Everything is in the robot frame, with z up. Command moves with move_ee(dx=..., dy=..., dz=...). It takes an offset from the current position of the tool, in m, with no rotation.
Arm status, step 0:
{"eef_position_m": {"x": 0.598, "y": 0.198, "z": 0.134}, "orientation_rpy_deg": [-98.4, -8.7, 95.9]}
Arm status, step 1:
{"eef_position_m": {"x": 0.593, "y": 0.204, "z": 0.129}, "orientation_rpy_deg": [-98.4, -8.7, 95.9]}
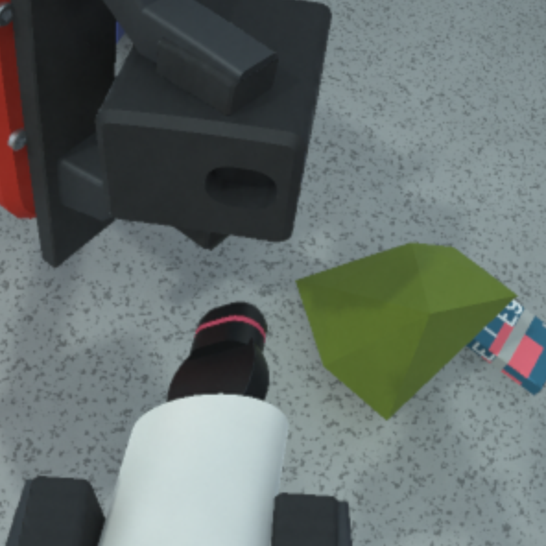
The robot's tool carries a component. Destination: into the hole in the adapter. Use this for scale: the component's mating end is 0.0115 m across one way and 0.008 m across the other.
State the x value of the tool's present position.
0.593
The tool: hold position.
move_ee(dx=0.000, dy=0.000, dz=0.000)
